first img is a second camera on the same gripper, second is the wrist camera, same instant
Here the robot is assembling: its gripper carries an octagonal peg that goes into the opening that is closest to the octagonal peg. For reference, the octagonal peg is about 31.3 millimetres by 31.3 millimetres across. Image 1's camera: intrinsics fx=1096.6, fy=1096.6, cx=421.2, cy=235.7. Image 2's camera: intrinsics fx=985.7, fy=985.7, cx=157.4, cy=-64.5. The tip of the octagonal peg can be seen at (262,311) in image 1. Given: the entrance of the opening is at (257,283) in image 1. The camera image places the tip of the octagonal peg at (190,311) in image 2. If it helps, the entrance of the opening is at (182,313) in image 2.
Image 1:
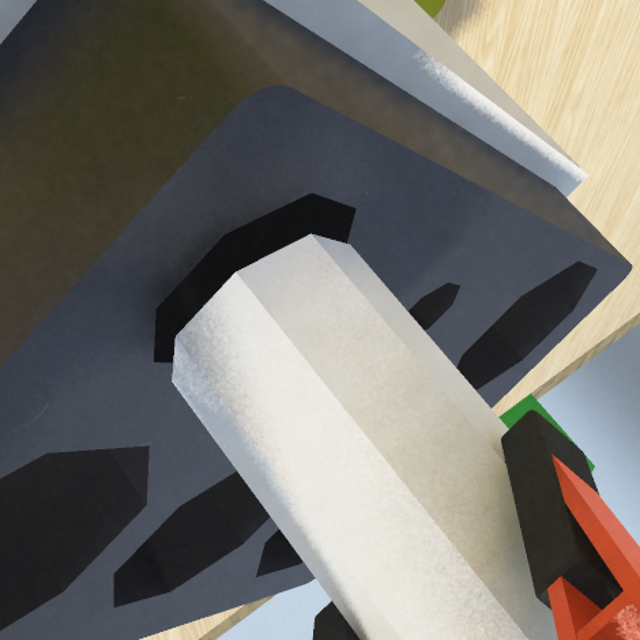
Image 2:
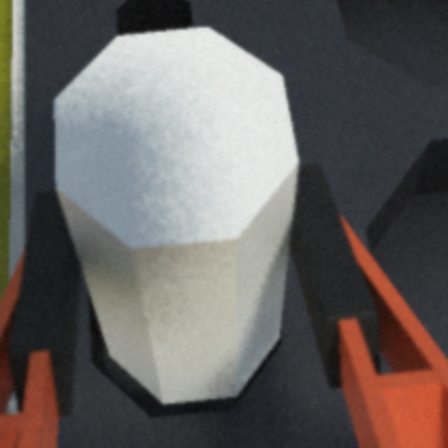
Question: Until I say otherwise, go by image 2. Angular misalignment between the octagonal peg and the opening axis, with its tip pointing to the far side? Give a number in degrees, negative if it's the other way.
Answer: 0
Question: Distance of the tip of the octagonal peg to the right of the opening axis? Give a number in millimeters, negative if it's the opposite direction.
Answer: 1.6
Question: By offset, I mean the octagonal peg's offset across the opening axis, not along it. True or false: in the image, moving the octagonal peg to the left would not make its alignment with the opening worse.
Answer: True
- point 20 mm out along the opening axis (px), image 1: (333,379)
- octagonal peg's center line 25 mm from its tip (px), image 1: (361,436)
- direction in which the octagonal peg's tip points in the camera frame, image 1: [-0.62, -0.70, 0.36]
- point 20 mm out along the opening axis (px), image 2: (178,275)
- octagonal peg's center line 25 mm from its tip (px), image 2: (185,261)
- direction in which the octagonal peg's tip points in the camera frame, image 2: [0.06, 0.63, 0.77]
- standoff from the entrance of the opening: 4.6 mm
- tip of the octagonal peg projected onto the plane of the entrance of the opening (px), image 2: (191,319)
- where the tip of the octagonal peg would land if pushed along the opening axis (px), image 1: (245,290)
